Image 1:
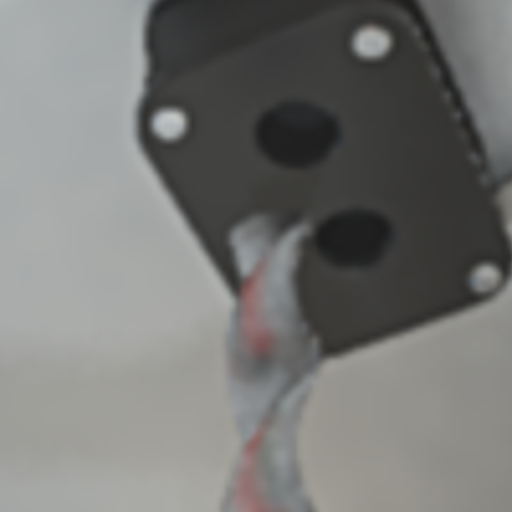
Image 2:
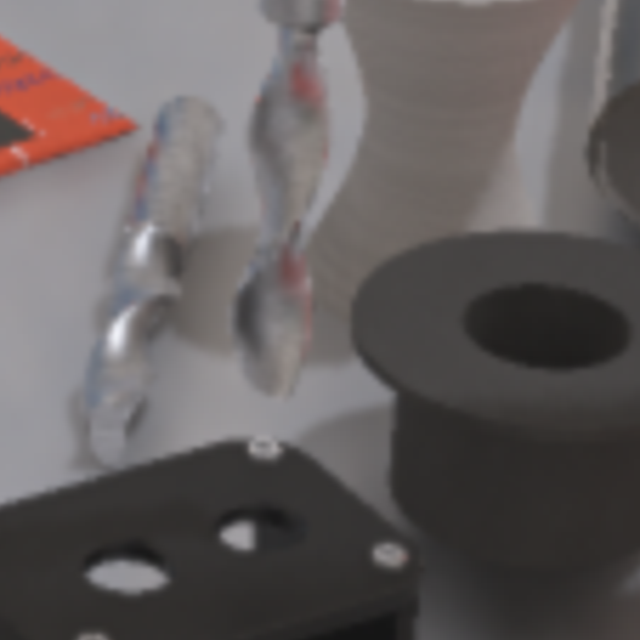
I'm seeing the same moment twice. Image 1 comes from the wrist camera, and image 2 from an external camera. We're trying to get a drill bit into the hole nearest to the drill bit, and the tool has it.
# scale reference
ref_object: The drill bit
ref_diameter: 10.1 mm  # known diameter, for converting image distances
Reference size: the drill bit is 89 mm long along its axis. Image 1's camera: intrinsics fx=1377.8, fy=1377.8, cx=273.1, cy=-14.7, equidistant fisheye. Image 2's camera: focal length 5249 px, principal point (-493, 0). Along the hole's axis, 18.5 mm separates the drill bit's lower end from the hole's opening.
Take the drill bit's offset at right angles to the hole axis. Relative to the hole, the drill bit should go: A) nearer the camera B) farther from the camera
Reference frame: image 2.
A

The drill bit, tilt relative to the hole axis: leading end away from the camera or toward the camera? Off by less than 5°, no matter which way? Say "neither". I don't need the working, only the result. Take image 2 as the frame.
neither

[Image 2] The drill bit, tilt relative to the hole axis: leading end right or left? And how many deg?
1° left

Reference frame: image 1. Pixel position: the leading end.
(273, 228)

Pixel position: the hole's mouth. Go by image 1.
(297, 138)

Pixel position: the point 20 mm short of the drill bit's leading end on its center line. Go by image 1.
(273, 342)

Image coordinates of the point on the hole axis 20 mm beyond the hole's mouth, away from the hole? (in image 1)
(307, 237)

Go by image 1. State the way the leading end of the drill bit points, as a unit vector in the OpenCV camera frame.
[0.00, -0.45, 0.90]

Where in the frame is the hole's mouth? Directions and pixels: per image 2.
(259, 524)

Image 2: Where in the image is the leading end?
(264, 380)

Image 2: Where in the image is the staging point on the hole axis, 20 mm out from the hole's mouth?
(269, 385)

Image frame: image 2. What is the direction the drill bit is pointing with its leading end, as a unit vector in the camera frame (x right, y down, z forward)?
[-0.02, 0.91, 0.42]

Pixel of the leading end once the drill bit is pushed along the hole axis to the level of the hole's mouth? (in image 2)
(256, 508)

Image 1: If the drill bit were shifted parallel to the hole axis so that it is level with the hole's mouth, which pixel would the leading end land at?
(267, 137)

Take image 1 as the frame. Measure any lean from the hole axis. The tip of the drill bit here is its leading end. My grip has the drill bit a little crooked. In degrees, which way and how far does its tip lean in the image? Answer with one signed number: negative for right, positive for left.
-2°

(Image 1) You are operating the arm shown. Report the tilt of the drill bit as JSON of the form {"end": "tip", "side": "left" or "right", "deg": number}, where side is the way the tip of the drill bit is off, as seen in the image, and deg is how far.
{"end": "tip", "side": "right", "deg": 2}
